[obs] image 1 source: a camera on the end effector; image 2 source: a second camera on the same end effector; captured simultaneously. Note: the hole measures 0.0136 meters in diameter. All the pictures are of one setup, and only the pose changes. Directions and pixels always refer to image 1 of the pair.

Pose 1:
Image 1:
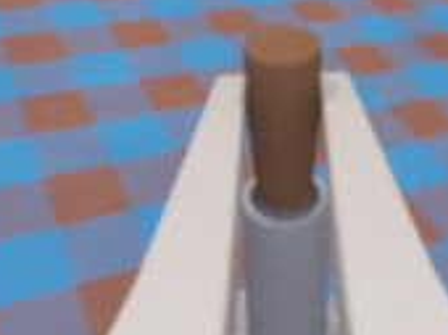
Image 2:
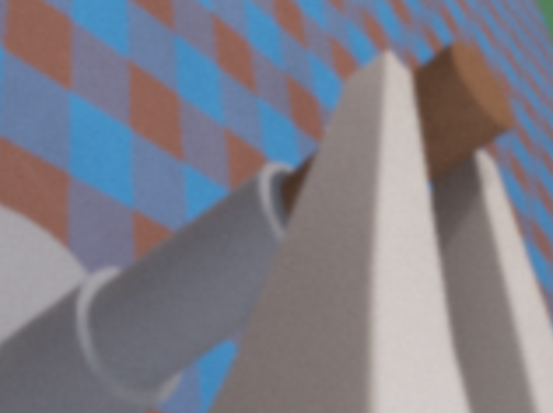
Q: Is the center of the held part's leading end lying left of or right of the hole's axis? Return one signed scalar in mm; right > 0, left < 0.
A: 0
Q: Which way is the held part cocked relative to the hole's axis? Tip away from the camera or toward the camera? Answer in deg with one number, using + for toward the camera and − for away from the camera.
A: 0.0
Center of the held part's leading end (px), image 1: [284, 190]
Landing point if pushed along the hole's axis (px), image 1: [284, 194]

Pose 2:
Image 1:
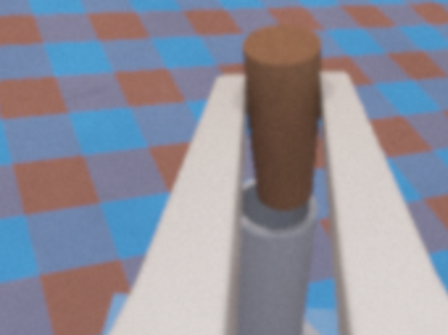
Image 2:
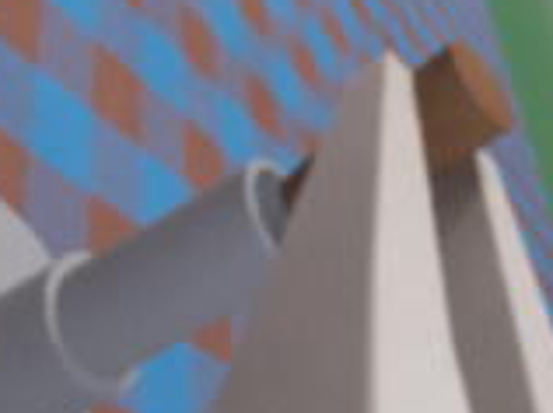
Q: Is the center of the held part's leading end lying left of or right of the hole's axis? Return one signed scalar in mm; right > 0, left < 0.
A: 2
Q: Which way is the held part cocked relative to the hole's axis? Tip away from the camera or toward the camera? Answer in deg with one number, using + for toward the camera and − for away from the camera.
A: -0.7
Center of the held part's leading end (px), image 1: [284, 190]
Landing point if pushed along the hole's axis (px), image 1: [283, 201]

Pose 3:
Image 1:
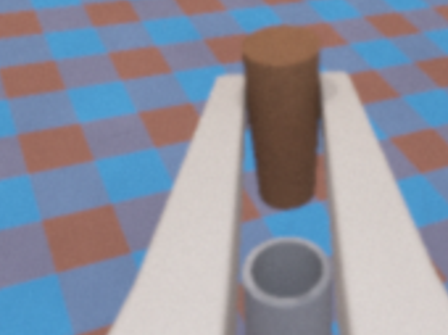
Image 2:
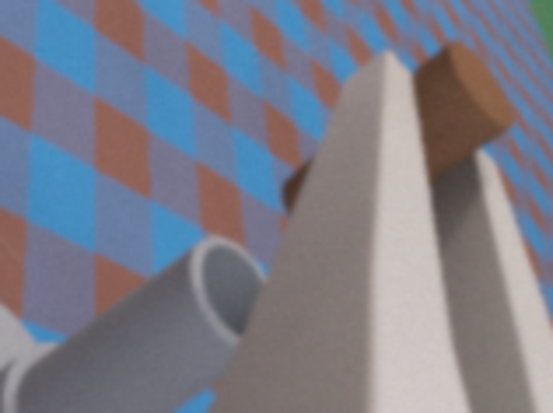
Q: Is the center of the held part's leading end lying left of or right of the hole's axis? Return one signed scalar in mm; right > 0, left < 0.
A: 0
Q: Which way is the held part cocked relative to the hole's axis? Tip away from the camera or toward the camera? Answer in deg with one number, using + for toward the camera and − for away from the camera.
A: -0.4
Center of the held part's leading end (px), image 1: [287, 190]
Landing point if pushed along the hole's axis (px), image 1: [288, 238]

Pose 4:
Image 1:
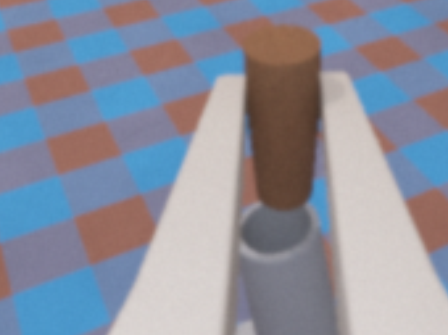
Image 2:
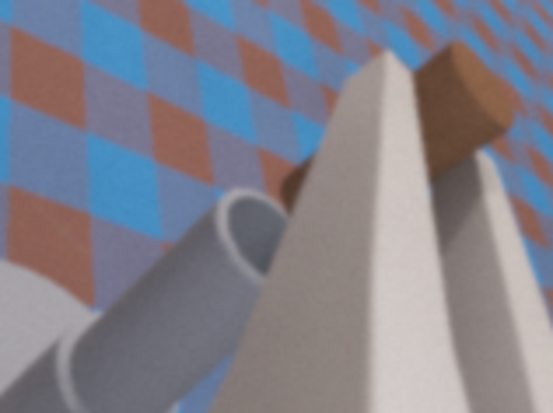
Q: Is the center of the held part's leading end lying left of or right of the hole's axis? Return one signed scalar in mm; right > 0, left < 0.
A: 3
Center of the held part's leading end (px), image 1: [284, 190]
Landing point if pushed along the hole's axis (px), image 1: [288, 211]
